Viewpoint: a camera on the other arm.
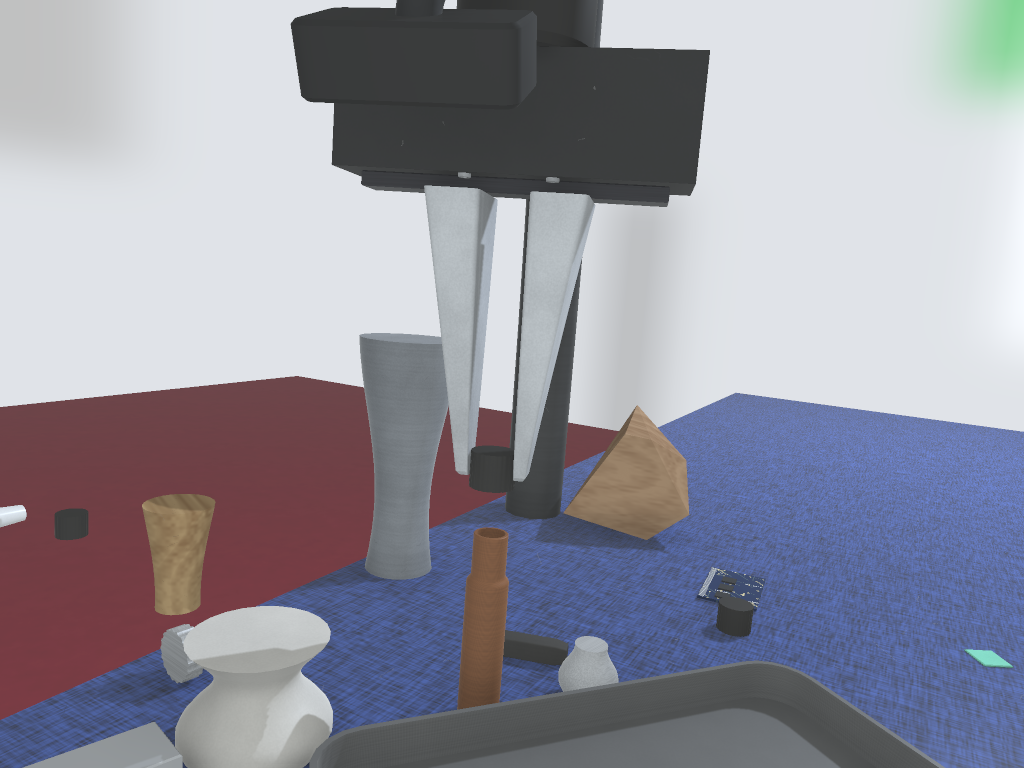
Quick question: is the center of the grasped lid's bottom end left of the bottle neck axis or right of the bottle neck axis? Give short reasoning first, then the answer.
Lower end at (491, 486), bottle neck at (491, 533)
Gap along the axis ≈ 20.5 mm
Pushed straight on, it lands at (488, 533)
Its miss has a component of 3.0 px left
Scale that way ≈ 2.37 px/mm
Offset = 3.0 / 2.37 = 1.3 mm
Answer: left
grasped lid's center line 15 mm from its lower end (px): (494, 451)
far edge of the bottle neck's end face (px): (491, 527)
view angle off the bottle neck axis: 71°
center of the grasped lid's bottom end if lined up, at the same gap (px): (494, 486)
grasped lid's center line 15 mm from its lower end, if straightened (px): (494, 451)
